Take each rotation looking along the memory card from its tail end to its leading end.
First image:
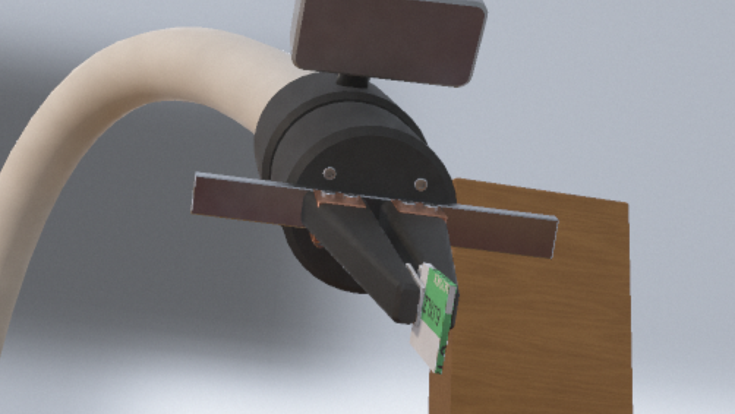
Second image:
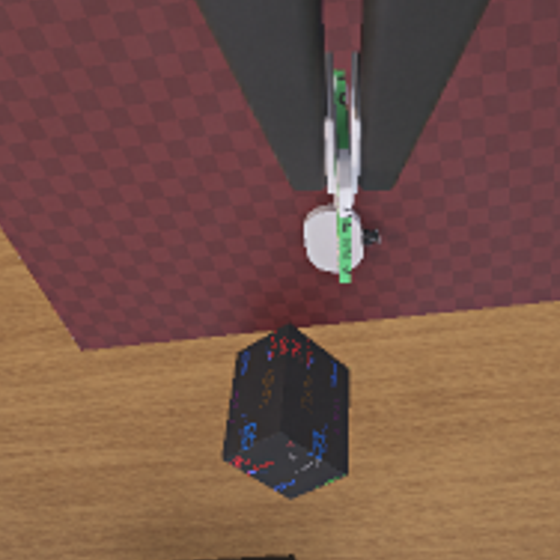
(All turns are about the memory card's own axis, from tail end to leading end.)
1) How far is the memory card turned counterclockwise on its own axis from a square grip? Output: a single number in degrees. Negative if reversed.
3
